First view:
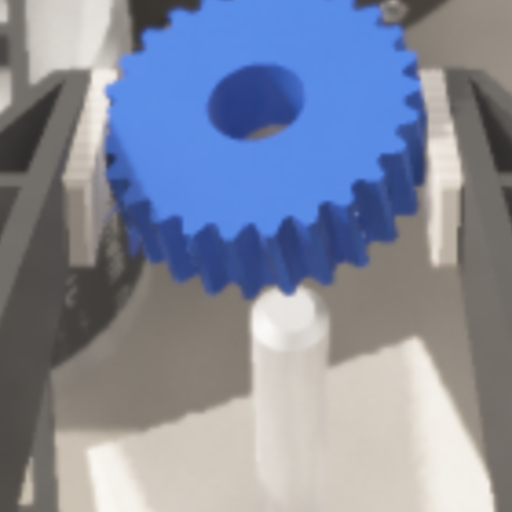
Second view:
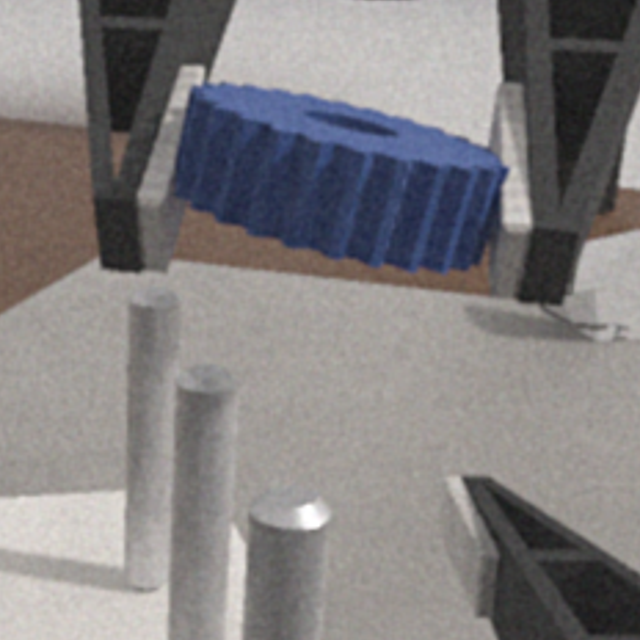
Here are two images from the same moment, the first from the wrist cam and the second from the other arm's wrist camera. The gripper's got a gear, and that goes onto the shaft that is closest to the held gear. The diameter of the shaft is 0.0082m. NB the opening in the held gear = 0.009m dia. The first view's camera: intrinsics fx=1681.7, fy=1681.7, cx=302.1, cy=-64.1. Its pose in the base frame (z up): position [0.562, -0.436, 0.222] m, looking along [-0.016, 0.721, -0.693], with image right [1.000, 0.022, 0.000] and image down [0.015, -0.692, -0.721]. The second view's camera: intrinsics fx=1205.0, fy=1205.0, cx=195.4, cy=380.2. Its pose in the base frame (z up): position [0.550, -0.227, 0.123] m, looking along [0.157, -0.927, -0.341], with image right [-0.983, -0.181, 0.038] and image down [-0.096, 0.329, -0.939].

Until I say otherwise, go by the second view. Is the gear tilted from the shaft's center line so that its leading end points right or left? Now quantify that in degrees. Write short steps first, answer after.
Leading end at [325, 218]
10 mm back along its center line: [353, 112]
If it were straight, that would be at [333, 109]
The difference has a component of 19.6 px right
At about 11.18 px/mm, that's 19.6 / 11.18 = 1.8 mm
Its tail end leans asin(1.8 / 10) = 10° that way, so its leading end points left
So: 10° left

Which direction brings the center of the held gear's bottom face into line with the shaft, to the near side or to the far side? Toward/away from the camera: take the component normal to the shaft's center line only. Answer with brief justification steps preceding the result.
The second view: leading end at [325, 218], shaft at [290, 496]
The first view: leading end at [274, 163], shaft at [290, 310]
Let g be the gap along the axis, d the offset away from the second view's camera, and s the offset to the right in the second view
s ≈ 1.4 mm
In the second view it looks 25.9 mm out along the axis: 0.91 g + 0.43 d = 25.9
In the first view it looks 13.4 mm out along the axis: 0.55 g - 0.83 d - 0.03 s = 13.4
Solving: g = 27.5 mm, d = 2.0 mm
So: near side
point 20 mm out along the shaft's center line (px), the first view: [289, 193]
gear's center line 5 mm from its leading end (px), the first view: [264, 129]
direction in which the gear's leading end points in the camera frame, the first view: [0.18, 0.71, 0.68]
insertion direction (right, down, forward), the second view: [-0.04, 0.94, 0.34]
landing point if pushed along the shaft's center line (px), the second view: [305, 488]
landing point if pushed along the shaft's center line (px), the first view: [277, 329]
